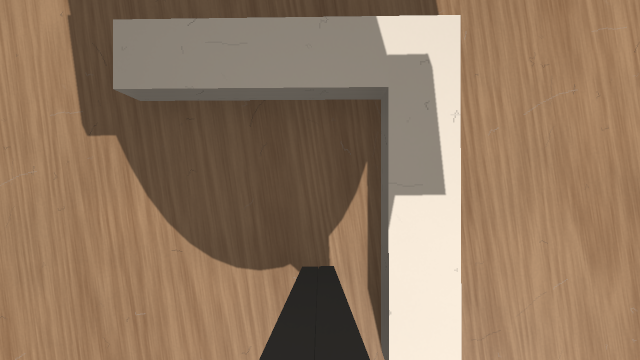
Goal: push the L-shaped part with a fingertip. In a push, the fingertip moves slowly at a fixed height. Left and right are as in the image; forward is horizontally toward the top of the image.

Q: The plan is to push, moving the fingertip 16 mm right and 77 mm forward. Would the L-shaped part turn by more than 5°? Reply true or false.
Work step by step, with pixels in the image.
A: The push goes from (318, 277) to (370, 29).
In the image, it goes mostly up.
The center of mass is at (345, 135).
The push's line passes through the center of mass.
Pushing up, through the center of mass, slides it with almost no turn.
Answer: false

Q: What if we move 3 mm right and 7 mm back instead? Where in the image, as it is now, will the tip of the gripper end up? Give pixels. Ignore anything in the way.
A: (327, 299)
